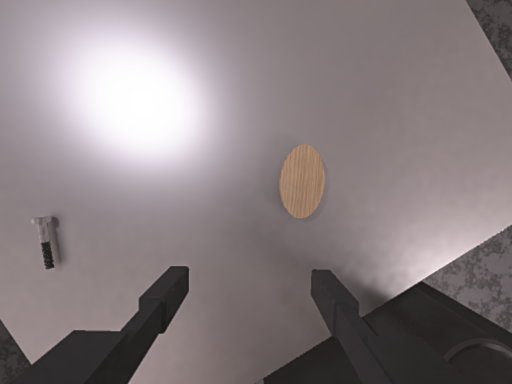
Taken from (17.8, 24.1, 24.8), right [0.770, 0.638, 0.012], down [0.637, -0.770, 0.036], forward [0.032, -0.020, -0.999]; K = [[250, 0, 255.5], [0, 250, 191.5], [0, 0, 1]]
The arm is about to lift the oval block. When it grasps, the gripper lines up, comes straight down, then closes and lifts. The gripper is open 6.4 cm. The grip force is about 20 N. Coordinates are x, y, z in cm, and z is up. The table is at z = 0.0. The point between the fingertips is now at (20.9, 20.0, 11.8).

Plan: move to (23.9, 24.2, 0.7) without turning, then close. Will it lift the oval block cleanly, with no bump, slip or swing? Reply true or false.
false

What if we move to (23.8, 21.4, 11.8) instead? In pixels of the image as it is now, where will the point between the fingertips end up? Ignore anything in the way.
(308, 295)

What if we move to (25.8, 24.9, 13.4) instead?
(396, 281)

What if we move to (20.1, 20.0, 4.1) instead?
(243, 238)

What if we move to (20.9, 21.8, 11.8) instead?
(271, 256)

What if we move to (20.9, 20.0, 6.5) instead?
(251, 253)

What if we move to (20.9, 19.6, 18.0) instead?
(238, 378)

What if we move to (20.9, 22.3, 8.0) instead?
(272, 234)

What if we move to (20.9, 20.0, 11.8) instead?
(249, 280)
